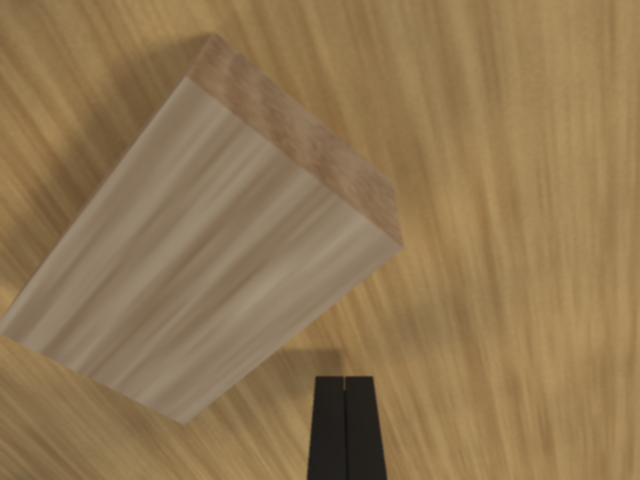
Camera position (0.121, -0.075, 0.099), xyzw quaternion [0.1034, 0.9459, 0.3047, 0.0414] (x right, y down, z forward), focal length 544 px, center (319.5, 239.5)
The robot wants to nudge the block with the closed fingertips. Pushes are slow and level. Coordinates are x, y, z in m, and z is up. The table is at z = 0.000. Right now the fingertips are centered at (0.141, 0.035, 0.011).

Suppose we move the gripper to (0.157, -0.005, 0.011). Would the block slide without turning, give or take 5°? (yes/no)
yes
